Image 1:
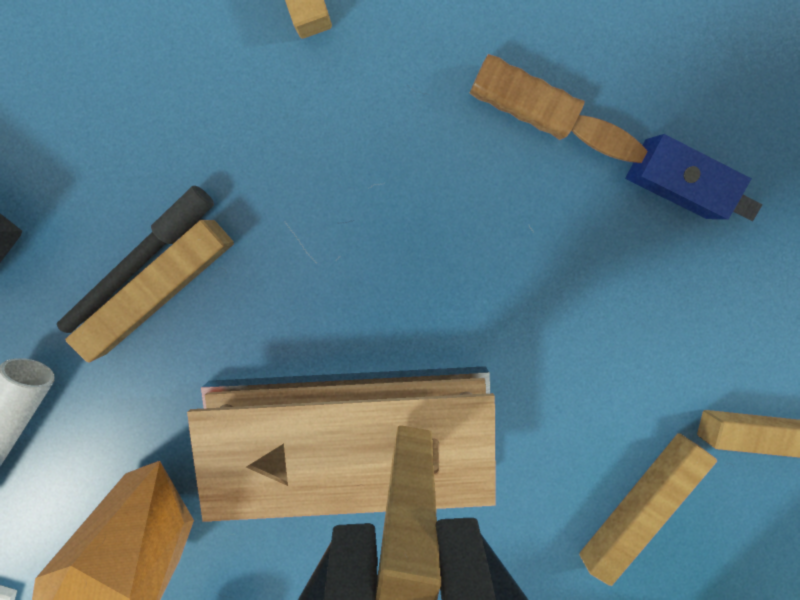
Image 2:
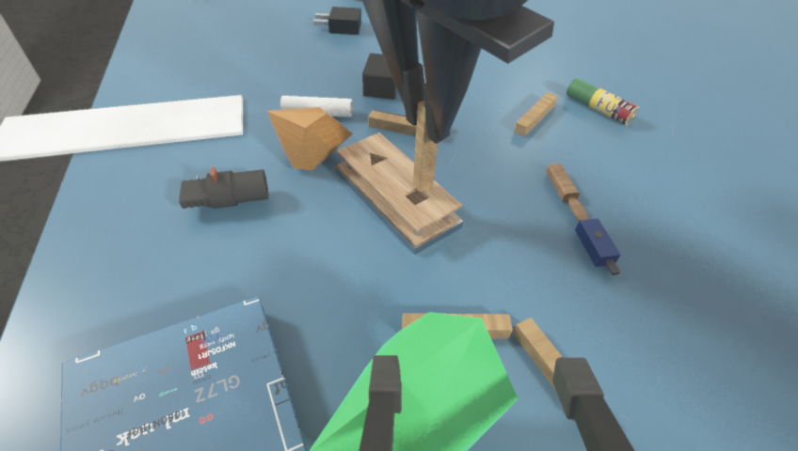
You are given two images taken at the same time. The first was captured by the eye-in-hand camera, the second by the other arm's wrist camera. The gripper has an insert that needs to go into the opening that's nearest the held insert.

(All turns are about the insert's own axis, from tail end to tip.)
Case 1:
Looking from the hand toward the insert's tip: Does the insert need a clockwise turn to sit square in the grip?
no
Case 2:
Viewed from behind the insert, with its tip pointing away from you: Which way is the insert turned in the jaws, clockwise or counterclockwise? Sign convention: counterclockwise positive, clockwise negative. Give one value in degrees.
-12
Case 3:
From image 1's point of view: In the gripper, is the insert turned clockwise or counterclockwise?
clockwise
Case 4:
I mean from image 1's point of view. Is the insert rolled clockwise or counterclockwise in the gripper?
clockwise
